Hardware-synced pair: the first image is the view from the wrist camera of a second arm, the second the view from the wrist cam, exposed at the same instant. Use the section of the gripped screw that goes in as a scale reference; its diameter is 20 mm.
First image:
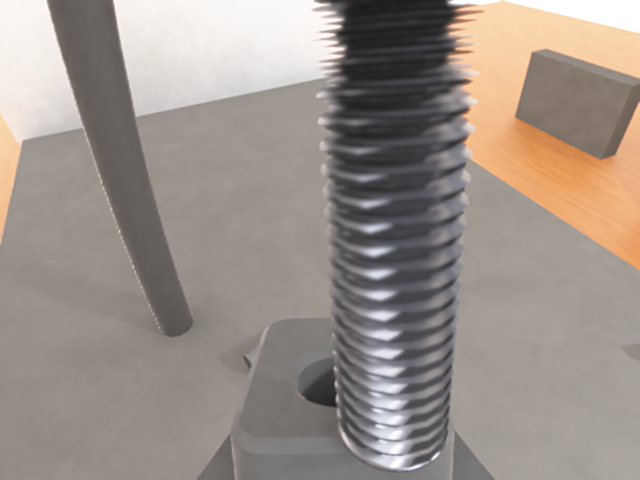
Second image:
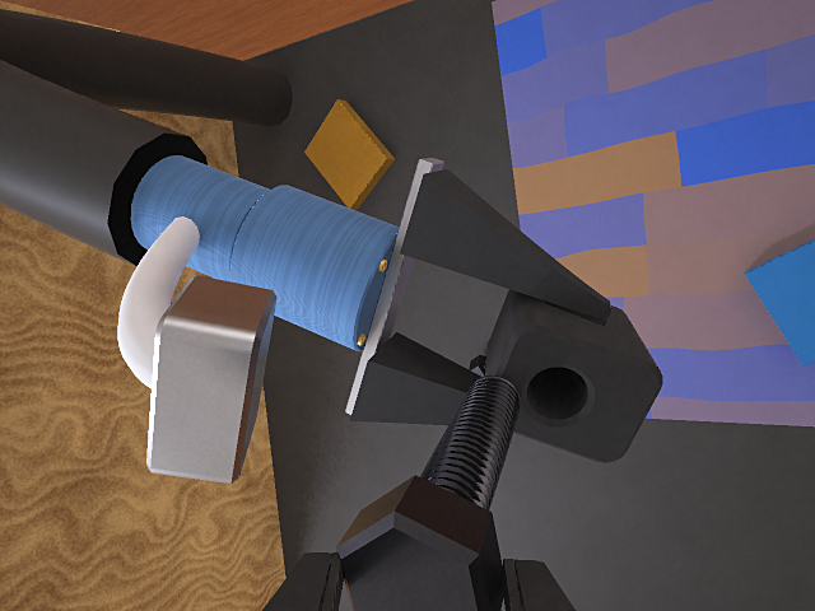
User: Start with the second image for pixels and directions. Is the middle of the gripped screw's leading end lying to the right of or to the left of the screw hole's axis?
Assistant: Left
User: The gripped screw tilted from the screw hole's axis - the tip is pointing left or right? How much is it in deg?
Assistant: Right, 8.8 deg
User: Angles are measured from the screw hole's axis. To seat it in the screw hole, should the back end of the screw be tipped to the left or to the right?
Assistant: right
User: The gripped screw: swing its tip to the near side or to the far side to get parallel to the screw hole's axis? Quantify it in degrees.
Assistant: Near side, 5.5 deg
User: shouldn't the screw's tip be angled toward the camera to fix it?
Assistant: yes
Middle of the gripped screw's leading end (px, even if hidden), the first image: (392, 426)
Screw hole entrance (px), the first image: (342, 372)
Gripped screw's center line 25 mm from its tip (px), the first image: (392, 312)
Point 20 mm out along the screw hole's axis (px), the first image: (340, 292)
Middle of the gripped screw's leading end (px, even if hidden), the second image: (494, 399)
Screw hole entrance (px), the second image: (557, 396)
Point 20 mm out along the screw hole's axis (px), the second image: (563, 426)
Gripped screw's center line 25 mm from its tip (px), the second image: (480, 431)
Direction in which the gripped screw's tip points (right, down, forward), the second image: [0.32, -0.25, 0.91]
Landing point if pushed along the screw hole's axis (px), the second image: (494, 397)
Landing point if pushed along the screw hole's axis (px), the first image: (392, 434)
